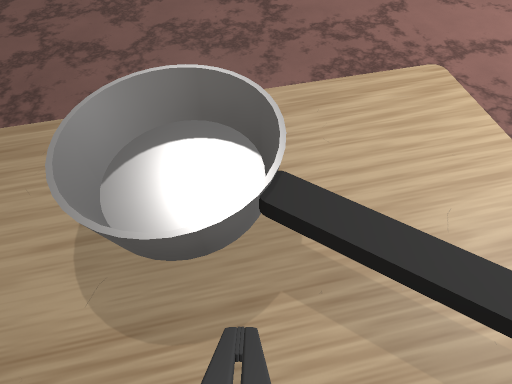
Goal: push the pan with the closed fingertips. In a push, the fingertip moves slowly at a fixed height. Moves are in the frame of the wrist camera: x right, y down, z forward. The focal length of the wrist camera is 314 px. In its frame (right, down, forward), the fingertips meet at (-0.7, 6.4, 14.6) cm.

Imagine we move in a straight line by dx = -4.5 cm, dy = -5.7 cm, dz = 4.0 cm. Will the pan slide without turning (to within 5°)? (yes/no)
no

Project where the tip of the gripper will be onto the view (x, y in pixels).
(167, 204)

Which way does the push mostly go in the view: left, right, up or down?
up

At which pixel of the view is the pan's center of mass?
(193, 171)

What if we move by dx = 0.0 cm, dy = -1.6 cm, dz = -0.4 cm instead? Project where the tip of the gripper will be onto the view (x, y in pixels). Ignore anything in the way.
(240, 298)

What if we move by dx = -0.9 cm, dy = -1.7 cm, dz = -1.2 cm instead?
(218, 303)

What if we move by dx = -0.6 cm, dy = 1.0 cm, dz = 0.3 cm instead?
(229, 347)
